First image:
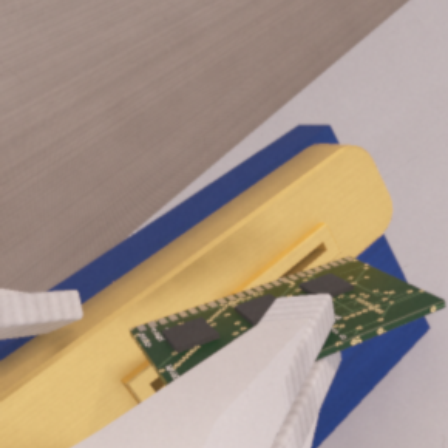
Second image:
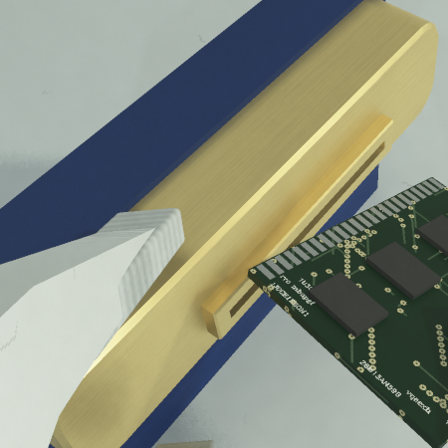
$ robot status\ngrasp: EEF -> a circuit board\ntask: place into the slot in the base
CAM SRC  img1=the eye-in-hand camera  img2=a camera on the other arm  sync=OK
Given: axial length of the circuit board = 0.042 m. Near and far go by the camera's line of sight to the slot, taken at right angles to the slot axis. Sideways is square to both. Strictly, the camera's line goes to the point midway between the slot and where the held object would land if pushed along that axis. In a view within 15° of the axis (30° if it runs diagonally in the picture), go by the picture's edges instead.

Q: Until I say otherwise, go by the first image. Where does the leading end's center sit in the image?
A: (249, 292)

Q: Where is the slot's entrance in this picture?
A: (246, 310)

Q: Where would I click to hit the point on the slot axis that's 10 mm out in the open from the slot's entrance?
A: (269, 318)

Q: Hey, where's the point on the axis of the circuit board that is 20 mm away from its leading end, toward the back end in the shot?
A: (283, 316)

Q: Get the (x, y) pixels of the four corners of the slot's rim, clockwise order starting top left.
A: (149, 384), (322, 241), (327, 249), (155, 393)

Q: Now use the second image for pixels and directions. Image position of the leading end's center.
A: (349, 220)

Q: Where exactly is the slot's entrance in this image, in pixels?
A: (314, 221)

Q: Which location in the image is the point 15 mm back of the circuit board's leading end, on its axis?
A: (408, 267)

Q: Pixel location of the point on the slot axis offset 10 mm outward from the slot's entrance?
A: (355, 246)

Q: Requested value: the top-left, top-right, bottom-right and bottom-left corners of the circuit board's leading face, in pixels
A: (250, 267), (430, 177), (428, 183), (248, 274)

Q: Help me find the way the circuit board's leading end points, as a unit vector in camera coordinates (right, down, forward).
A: [-0.72, -0.51, 0.47]

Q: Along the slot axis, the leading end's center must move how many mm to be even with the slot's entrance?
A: 8.6 mm

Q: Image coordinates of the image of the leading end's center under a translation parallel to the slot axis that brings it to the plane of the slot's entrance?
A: (312, 199)

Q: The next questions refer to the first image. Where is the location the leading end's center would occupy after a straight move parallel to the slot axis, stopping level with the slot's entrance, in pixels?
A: (230, 285)

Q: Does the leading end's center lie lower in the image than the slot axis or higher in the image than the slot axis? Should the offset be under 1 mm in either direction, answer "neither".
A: Higher

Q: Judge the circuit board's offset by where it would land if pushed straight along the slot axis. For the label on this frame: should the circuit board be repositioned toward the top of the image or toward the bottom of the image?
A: Bottom

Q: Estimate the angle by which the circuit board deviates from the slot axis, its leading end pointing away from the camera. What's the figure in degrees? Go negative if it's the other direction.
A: +7

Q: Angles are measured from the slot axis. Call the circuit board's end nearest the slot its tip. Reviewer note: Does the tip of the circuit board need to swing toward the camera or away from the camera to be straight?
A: The tip needs to swing 7° toward the camera.

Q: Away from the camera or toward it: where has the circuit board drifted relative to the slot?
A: Toward it

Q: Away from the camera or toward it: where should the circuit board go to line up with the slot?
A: Away from it

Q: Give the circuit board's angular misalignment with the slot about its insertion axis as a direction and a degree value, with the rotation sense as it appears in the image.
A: clockwise 19 deg

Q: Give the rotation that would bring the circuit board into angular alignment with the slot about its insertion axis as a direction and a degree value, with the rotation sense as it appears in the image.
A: anticlockwise 19 deg

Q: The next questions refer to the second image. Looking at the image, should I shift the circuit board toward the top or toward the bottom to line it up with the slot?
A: Shift it toward the bottom of the image.
